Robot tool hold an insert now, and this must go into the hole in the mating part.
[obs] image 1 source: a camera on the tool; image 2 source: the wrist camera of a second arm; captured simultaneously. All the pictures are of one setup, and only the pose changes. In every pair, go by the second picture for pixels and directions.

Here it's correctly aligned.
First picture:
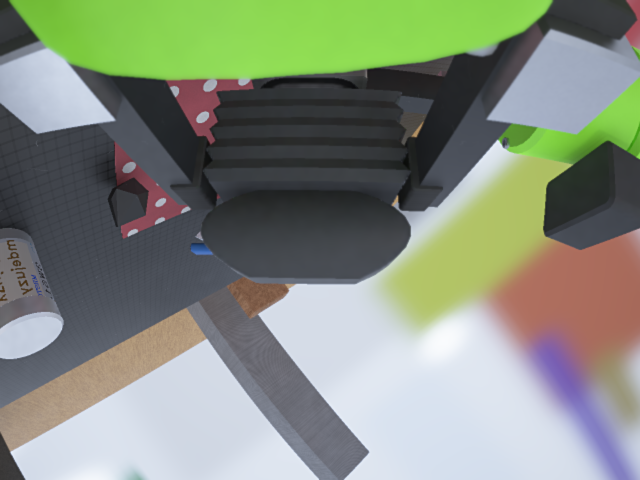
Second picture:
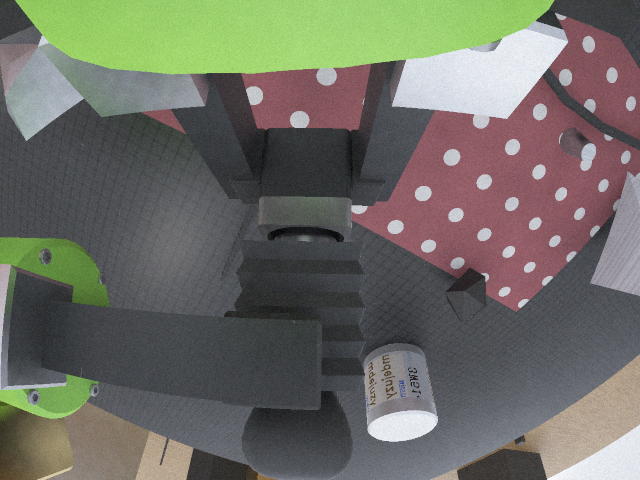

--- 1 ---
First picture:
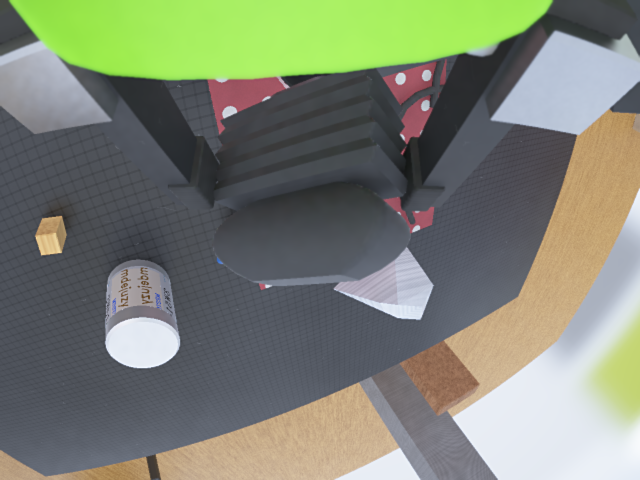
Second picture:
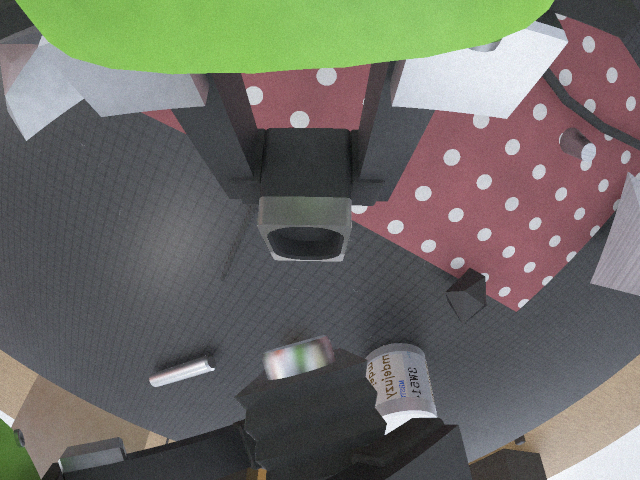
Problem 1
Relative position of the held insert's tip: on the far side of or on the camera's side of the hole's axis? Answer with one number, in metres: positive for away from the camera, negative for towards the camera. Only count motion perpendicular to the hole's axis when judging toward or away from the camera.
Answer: -0.0028
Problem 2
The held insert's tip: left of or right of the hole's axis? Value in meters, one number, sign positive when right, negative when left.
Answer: -0.0023
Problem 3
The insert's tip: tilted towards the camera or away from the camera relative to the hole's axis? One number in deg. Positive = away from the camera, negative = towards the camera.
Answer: -1
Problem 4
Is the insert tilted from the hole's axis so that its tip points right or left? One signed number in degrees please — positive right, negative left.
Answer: -18
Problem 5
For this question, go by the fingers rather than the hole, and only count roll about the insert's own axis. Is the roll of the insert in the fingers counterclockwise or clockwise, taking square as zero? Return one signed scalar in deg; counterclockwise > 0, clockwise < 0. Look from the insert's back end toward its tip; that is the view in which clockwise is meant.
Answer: 31

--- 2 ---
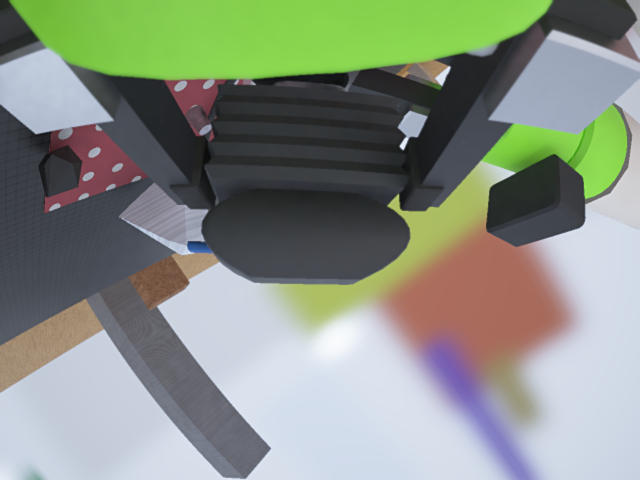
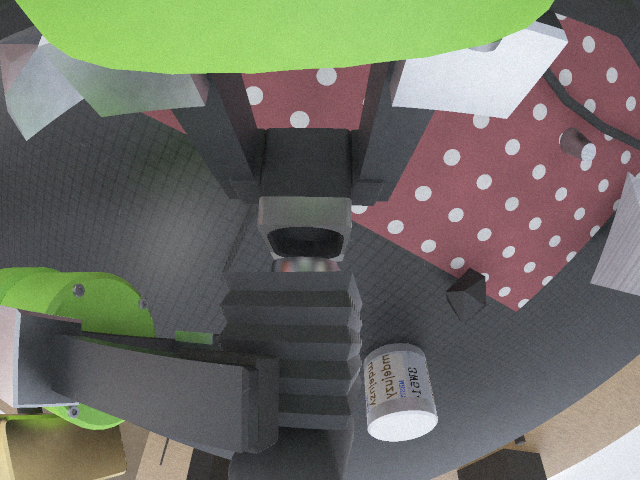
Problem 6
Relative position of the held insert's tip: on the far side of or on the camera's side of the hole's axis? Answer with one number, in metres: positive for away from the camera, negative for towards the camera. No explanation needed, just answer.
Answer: -0.0033
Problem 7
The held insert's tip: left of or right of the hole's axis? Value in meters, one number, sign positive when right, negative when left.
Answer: 0.0012
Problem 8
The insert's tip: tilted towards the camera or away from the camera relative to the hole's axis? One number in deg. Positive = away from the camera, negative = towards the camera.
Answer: 0
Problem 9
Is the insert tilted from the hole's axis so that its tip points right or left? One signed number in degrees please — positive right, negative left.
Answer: 0
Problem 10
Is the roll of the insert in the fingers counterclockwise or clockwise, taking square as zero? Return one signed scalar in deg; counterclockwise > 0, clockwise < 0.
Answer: -8
